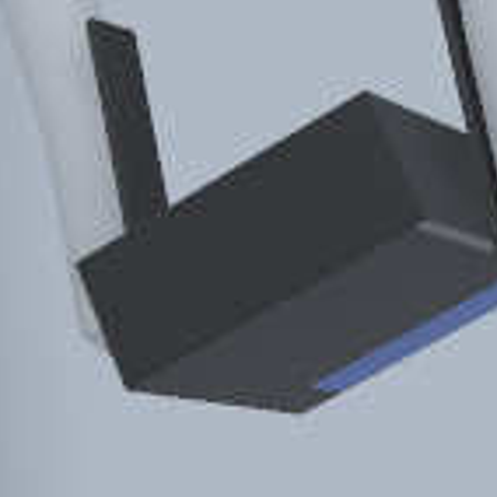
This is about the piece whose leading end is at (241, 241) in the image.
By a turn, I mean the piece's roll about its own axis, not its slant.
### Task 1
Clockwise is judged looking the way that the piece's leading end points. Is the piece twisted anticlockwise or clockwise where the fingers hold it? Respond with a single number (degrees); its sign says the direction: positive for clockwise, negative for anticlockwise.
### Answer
+15

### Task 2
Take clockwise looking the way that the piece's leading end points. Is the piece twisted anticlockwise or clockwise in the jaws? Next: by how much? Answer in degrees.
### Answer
15° clockwise
